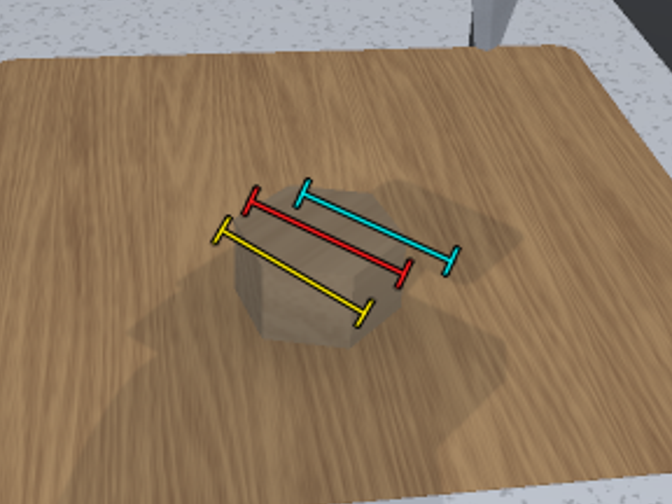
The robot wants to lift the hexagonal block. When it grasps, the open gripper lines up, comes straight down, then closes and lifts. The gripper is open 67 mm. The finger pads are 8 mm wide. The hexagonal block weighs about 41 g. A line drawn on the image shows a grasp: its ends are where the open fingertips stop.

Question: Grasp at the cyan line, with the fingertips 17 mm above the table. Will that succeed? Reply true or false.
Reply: false
